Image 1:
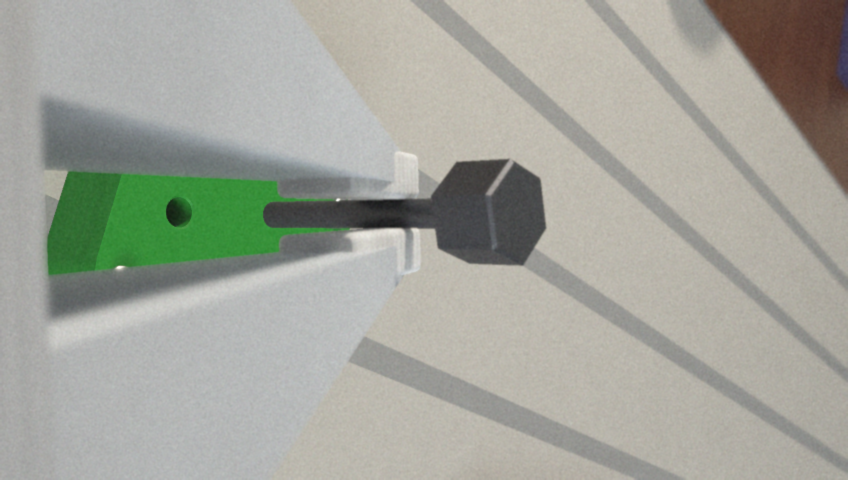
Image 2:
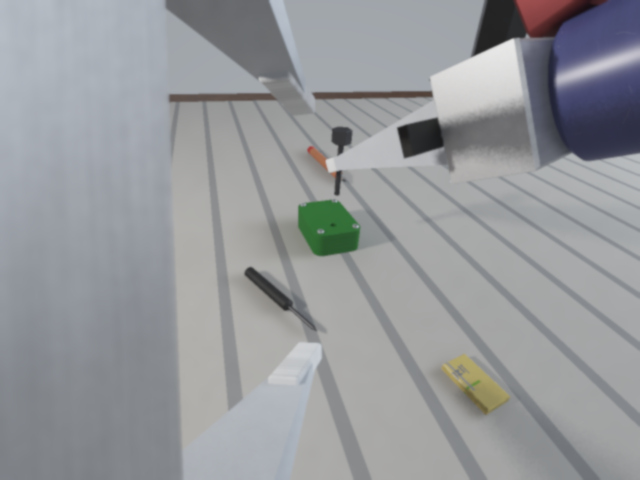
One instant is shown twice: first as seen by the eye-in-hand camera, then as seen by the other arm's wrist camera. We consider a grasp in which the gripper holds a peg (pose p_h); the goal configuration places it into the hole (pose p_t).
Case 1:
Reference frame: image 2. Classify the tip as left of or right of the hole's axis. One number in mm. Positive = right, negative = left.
0.8

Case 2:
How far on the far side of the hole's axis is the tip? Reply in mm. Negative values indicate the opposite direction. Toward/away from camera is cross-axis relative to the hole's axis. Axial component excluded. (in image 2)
0.7

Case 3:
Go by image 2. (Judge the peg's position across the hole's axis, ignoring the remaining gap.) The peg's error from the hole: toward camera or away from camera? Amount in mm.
Away from camera, 0.7 mm.
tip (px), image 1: (273, 214)
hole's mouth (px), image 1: (180, 212)
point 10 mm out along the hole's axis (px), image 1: (210, 211)
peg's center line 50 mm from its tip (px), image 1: (495, 212)
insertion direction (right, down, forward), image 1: [-0.76, 0.00, 0.66]
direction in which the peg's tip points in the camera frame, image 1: [-0.76, -0.01, 0.65]
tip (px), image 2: (336, 194)
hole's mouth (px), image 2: (333, 224)
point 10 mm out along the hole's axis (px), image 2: (334, 214)
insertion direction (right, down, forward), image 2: [-0.04, 0.84, 0.54]
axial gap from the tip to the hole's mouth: 28.9 mm
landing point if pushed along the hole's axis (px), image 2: (334, 224)
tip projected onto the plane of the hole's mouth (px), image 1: (179, 217)

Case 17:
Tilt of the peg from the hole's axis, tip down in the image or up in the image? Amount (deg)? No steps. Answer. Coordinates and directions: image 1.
up, 1 deg
